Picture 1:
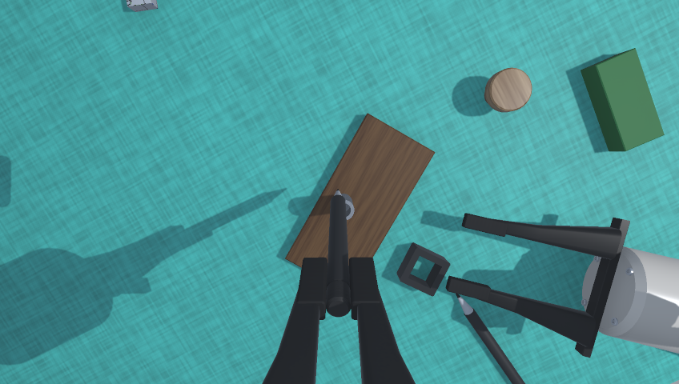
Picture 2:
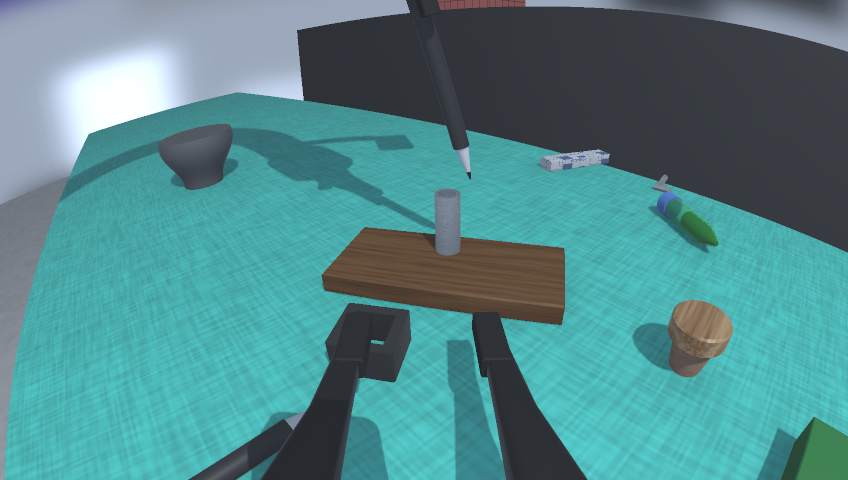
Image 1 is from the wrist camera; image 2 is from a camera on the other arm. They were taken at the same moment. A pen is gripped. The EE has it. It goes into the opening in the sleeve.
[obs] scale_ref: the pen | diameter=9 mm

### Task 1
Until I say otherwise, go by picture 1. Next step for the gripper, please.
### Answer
Swing the pen's rear end 15° toward the top of the picture, pivoting on its leading end. Move the pen 3.8 mm to the right and 14.3 mm toward the bottom of the picture. Then push it straight in.
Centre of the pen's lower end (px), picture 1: x=337, y=189
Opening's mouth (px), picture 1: x=343, y=210
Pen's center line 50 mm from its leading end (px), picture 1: x=338, y=225
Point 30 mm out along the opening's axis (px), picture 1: x=344, y=218
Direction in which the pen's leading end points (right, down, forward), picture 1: [-0.01, -0.37, 0.93]
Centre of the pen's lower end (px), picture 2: x=470, y=179
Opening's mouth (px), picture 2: x=447, y=193
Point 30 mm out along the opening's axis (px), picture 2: x=446, y=138
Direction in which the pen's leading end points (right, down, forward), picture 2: [0.29, 0.81, 0.51]
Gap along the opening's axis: 5.2 mm
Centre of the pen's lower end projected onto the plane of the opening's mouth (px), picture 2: x=470, y=188
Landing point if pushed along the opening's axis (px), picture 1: x=337, y=188
